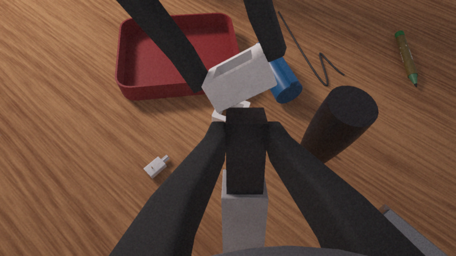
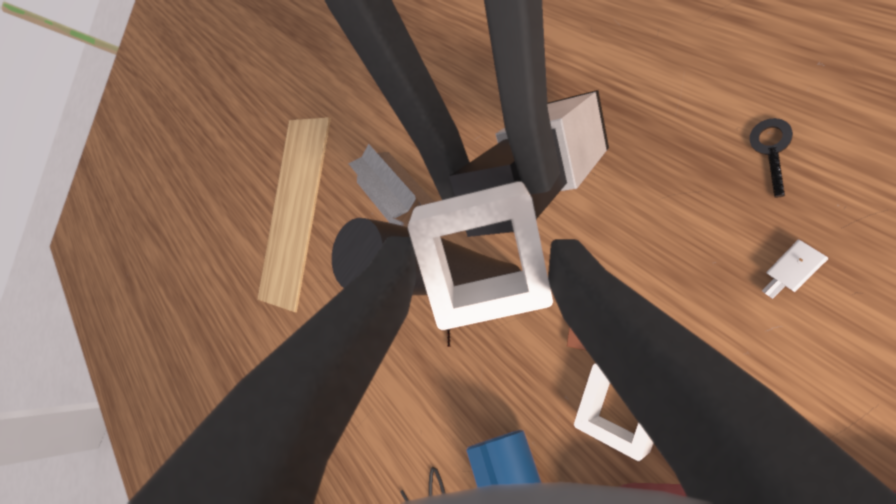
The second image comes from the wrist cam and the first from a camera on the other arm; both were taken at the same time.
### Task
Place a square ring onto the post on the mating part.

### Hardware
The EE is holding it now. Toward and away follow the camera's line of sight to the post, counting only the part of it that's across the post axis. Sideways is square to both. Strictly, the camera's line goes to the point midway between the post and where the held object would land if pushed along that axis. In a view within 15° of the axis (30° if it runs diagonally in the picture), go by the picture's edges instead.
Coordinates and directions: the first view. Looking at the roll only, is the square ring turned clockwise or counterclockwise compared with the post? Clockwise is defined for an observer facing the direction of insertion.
clockwise
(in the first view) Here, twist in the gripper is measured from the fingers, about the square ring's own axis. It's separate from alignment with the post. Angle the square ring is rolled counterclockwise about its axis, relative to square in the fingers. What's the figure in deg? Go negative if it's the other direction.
14.9
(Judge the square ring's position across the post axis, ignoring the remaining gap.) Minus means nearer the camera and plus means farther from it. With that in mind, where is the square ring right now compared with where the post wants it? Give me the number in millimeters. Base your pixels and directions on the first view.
+11.2 mm
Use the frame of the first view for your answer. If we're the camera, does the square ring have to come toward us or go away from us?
toward us
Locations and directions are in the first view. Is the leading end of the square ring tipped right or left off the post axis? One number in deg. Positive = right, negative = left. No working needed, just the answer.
27.5
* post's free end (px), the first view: [245, 115]
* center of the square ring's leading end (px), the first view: [245, 88]
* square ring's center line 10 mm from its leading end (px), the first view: [238, 74]
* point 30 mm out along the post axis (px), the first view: [247, 67]
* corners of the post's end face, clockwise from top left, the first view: [226, 107], [263, 107], [268, 124], [225, 124]
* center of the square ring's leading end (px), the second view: [479, 246]
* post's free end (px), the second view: [487, 203]
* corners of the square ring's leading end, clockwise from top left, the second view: [412, 207], [523, 180], [544, 283], [440, 306]
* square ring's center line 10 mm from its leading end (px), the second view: [481, 256]
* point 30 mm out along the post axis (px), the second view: [449, 236]
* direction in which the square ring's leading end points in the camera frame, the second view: [0.02, -0.35, 0.94]
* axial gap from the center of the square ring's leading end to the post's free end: 13.5 mm
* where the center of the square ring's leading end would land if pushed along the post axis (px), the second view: [494, 231]
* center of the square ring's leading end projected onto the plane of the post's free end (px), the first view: [245, 108]
